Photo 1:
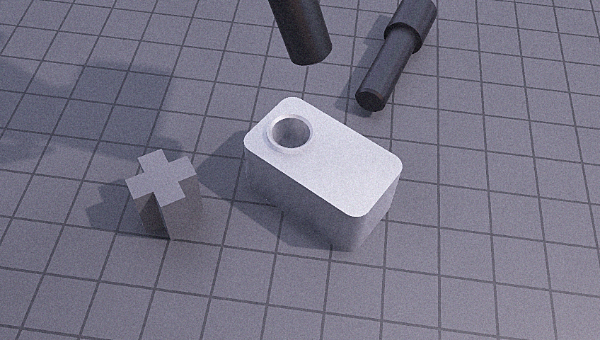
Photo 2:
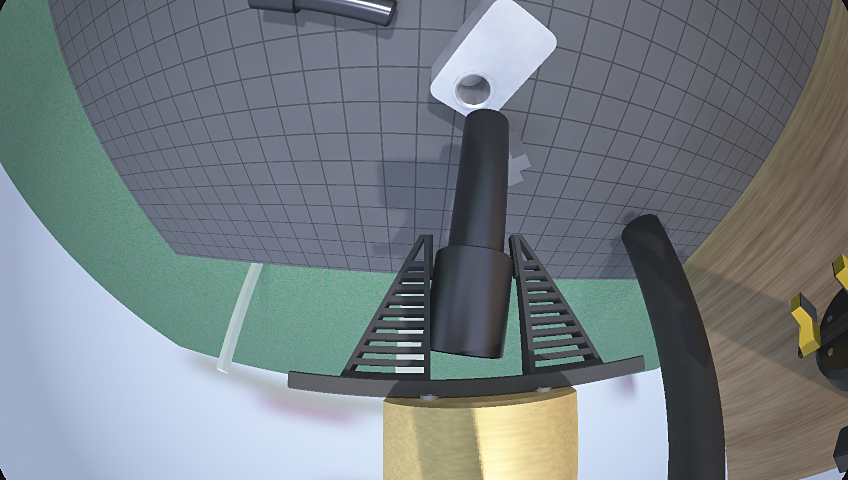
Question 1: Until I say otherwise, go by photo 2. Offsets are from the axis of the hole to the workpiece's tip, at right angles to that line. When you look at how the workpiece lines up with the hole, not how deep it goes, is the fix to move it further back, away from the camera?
Yes

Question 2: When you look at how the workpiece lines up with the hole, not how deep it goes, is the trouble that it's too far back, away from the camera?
No

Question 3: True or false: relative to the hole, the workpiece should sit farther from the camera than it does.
True

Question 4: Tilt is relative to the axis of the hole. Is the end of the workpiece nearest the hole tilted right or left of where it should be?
right

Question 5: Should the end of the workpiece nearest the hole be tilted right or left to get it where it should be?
left

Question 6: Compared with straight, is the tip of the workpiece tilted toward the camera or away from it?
The tip is tilted 17° toward the camera.

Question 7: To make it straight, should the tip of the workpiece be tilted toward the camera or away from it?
The tip should be tilted 17° away from the camera.
